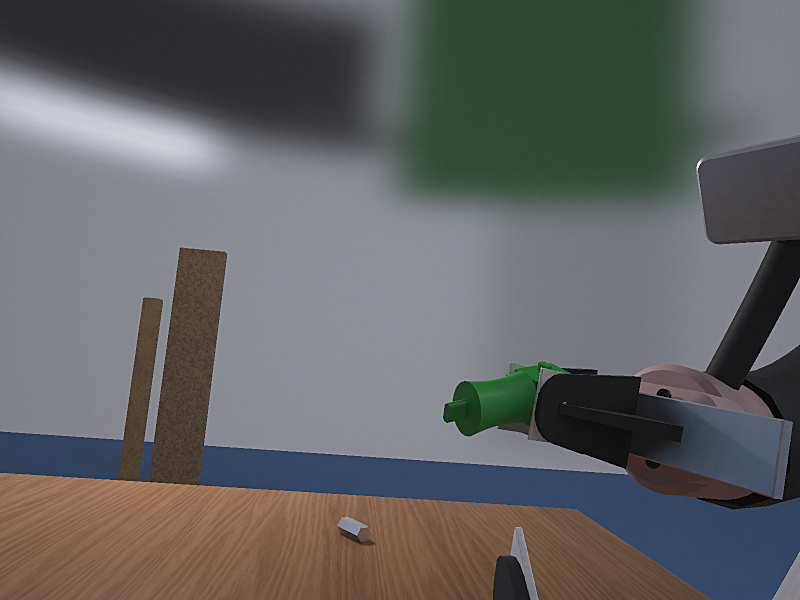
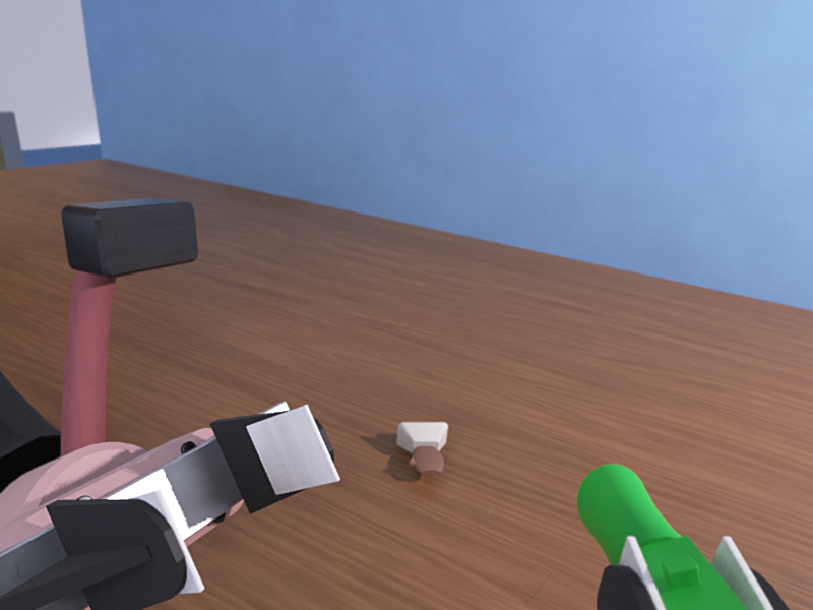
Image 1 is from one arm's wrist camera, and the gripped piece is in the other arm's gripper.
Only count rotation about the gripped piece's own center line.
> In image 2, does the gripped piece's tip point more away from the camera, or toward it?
Away
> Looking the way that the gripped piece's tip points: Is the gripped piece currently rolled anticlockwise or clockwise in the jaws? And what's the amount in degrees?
Anticlockwise, 16°
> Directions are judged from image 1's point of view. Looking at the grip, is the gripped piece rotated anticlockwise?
No
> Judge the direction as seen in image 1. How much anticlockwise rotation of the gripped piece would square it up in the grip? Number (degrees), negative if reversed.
16
